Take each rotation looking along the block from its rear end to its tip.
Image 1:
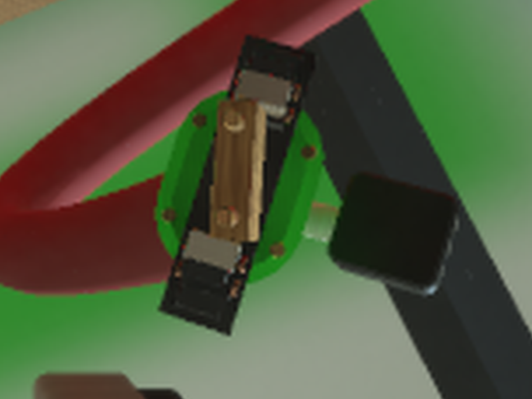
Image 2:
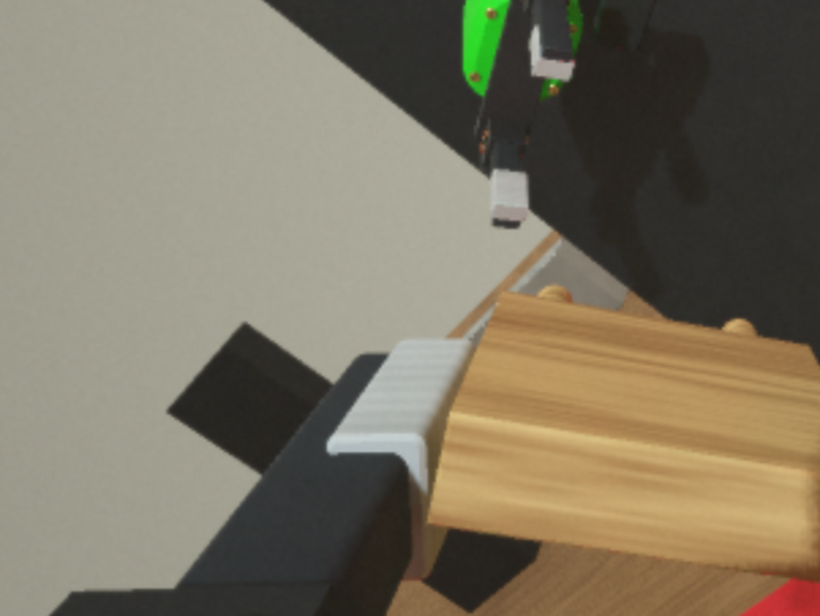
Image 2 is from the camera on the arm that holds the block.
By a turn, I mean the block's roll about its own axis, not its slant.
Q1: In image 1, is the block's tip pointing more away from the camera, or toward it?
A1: Toward

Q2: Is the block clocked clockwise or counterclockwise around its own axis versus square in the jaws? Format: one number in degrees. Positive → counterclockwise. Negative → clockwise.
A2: -13
